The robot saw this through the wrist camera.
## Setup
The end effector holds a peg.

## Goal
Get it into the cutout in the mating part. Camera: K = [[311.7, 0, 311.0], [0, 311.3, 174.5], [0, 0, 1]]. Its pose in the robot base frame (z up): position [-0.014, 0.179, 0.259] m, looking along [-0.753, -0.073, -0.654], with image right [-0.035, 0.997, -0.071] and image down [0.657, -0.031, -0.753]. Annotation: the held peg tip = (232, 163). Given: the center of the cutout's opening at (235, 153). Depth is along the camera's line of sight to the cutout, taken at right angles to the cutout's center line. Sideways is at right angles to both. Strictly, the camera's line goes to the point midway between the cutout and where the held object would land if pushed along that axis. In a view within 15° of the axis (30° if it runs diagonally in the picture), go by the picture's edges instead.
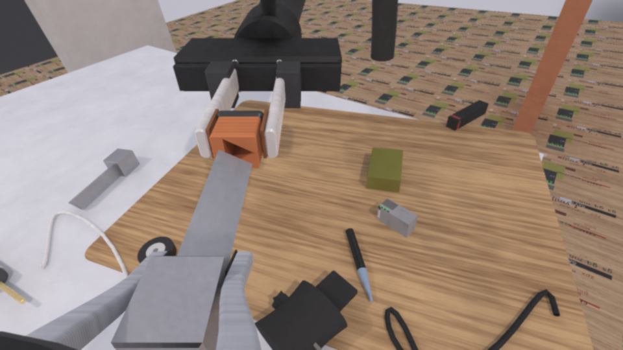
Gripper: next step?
It's lined up and straight, so guide it straight in.

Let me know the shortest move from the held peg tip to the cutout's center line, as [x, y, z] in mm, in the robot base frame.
[0.0, -0.1, 0.1]

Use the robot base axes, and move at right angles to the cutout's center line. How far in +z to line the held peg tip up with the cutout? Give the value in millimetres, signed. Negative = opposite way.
0.1

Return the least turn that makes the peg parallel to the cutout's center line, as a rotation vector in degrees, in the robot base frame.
[0, 0, 0]
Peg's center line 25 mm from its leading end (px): (221, 196)
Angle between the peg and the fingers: 25°
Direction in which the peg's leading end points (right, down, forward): [0.00, -0.64, 0.77]
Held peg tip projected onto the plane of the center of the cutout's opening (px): (235, 153)
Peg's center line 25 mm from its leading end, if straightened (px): (221, 196)
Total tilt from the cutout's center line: 0°
